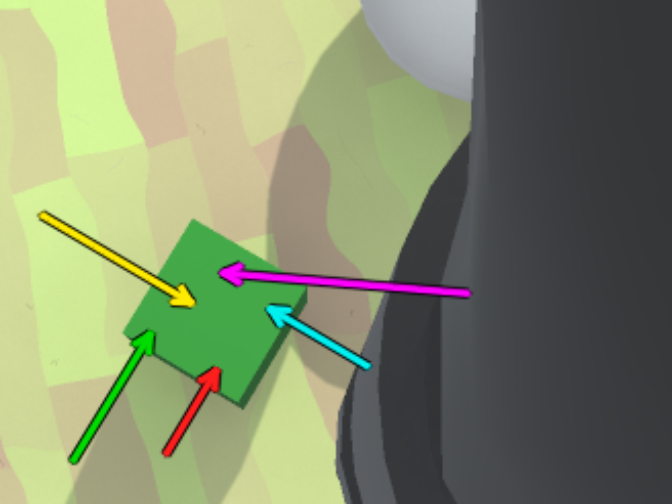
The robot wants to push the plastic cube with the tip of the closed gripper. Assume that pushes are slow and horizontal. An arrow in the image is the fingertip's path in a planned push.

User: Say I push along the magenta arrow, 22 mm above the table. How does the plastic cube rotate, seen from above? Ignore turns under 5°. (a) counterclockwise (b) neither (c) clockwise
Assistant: a
